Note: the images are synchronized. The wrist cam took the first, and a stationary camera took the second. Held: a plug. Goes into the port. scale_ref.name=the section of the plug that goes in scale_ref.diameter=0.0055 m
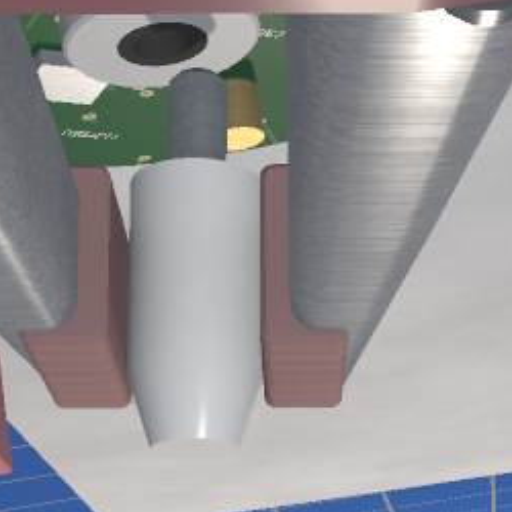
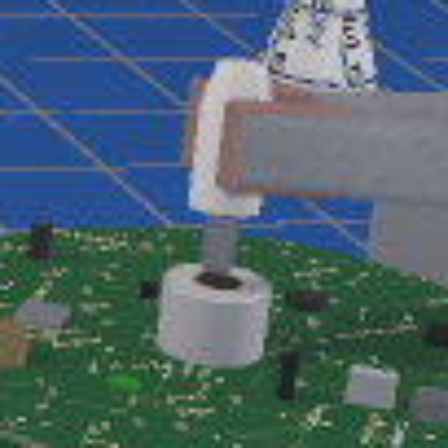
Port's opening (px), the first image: x=162, y=44
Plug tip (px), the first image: x=198, y=77
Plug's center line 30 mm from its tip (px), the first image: x=195, y=382
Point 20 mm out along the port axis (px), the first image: x=190, y=246
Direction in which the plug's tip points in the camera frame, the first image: [-0.01, -0.98, 0.21]
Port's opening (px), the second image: x=218, y=281
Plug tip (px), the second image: x=215, y=271
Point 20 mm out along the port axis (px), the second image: x=234, y=171
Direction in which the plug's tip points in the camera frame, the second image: [-0.13, 0.99, 0.03]
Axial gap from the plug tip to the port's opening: 0.003 m
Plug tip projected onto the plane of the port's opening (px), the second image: x=213, y=287
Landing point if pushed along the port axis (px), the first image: x=194, y=49

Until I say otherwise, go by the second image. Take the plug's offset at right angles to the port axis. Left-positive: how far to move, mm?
-1 mm

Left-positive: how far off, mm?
1 mm

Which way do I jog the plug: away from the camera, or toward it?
away

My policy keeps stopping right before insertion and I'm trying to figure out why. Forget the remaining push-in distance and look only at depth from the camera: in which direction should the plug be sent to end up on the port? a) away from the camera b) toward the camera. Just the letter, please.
a

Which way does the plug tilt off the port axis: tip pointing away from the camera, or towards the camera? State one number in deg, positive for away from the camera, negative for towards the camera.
-8

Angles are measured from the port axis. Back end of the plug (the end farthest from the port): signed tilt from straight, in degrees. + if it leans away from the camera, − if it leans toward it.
8°
